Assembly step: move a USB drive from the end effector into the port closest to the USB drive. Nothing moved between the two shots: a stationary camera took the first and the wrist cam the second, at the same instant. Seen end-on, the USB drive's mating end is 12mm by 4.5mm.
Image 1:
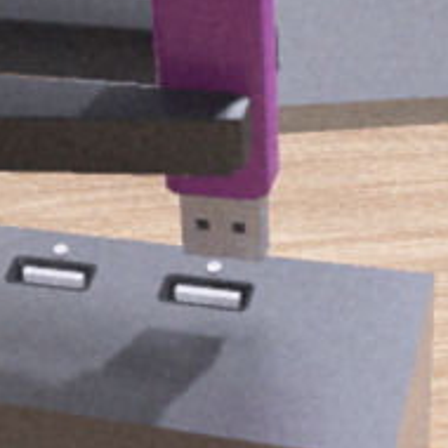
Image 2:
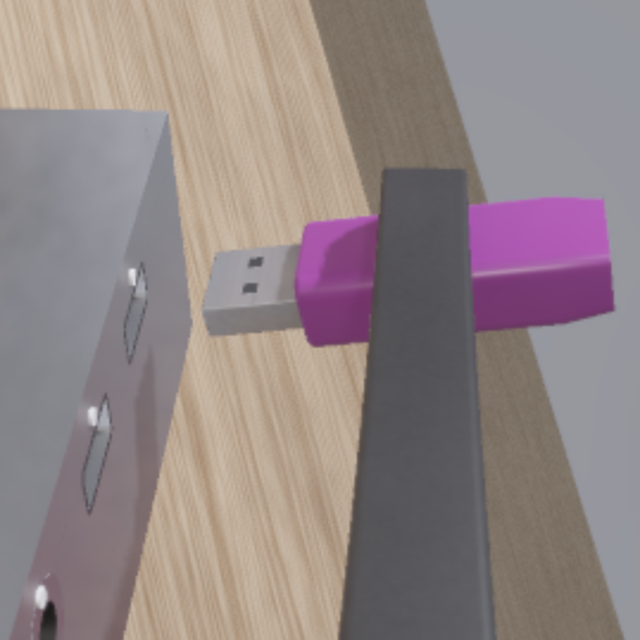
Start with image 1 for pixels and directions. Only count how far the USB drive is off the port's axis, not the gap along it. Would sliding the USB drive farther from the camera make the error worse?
No

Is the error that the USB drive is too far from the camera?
No

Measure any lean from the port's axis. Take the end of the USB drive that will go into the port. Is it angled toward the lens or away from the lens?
Toward the lens

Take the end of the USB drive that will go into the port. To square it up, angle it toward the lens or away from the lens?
Away from the lens

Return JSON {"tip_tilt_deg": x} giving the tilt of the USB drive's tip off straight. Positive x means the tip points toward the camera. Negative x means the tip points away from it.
{"tip_tilt_deg": 9}

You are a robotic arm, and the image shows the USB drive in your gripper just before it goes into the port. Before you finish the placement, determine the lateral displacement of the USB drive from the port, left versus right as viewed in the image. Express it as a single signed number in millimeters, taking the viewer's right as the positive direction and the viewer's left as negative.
+3.5 mm

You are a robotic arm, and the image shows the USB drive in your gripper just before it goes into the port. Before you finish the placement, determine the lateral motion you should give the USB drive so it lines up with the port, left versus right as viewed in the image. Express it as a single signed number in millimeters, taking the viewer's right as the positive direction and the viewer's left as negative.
-3.5 mm
